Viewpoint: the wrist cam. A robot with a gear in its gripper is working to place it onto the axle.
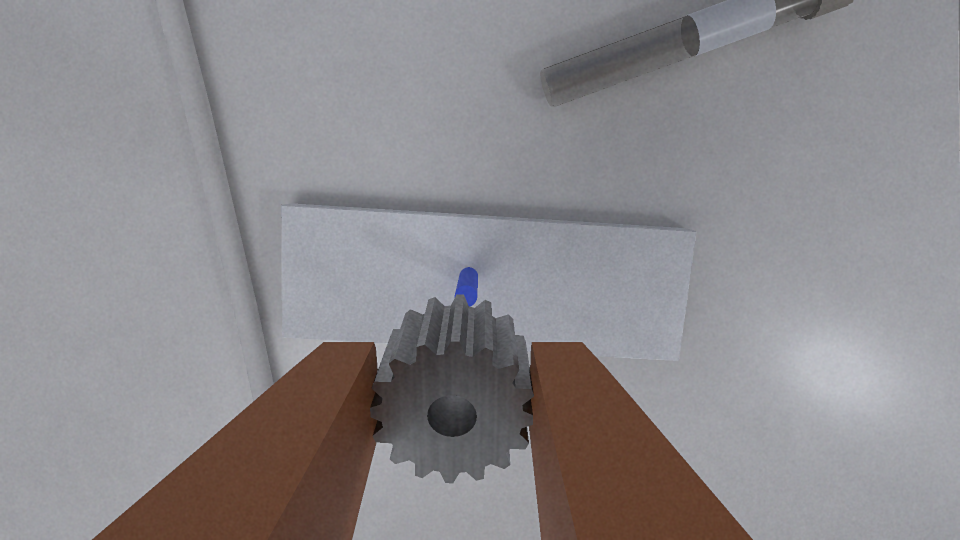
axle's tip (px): (466, 296)
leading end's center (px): (457, 359)
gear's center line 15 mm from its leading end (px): (452, 416)
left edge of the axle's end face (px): (454, 296)
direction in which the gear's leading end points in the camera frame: [0.00, -0.35, 0.94]
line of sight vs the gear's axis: 30.6°

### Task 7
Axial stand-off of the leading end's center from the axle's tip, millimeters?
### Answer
Can't tell exactly from nearly end-on: roughly 42 to 56 mm. A look from the side would help.
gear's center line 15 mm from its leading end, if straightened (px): (452, 397)
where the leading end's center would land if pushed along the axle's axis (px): (465, 297)

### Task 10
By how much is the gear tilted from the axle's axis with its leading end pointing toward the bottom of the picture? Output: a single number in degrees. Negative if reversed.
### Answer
-10.6

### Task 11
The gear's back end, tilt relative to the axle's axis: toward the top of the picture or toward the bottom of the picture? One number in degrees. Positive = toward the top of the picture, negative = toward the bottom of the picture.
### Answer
-10.6

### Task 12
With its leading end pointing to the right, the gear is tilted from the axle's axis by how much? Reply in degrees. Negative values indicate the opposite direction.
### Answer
0.2

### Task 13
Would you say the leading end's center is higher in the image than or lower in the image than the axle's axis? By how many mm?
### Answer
0 mm
